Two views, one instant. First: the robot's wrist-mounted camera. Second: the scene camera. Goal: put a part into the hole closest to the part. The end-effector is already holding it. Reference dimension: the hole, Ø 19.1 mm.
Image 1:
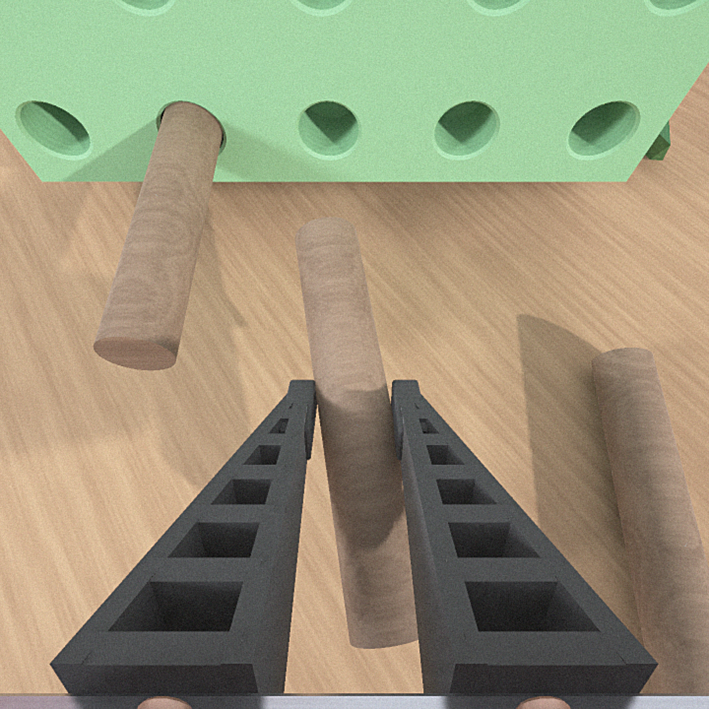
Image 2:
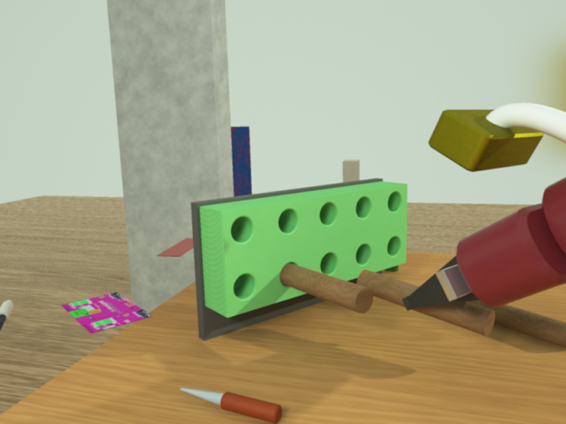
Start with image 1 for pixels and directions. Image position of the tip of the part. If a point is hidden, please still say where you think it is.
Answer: (326, 237)
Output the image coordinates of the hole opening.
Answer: (328, 132)
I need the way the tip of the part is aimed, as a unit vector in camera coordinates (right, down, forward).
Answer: [-0.16, -0.92, 0.36]
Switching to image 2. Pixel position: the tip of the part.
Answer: (363, 280)
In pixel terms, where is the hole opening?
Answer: (329, 264)
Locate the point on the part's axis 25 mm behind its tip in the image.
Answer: (391, 289)
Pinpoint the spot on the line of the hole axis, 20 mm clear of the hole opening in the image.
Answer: (346, 269)
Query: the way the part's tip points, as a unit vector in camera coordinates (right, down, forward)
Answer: [-0.74, -0.20, 0.64]
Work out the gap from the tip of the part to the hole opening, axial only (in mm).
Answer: 38.2
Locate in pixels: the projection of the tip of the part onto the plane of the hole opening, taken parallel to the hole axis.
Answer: (329, 270)
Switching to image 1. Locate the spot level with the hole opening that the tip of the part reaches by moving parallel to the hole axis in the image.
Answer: (329, 146)
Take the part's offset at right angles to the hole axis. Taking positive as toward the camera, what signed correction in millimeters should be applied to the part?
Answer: +5.1 mm
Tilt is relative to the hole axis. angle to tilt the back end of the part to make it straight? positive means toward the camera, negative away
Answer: +5°
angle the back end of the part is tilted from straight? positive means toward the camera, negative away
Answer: -5°
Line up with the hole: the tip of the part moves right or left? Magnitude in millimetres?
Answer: 0.4 mm left
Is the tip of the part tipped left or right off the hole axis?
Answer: left
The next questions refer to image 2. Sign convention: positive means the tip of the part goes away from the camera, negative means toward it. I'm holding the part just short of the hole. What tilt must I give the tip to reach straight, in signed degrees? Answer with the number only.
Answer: 11
